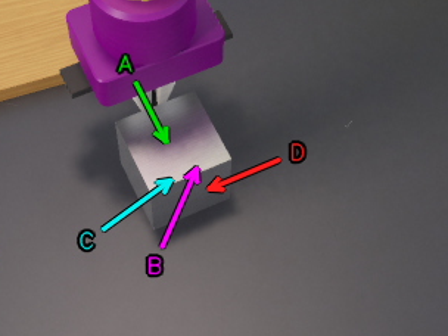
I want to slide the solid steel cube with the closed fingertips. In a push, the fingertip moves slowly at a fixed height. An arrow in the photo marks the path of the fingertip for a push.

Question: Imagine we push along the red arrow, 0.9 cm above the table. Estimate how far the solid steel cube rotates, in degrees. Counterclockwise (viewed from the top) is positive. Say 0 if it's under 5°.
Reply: -22
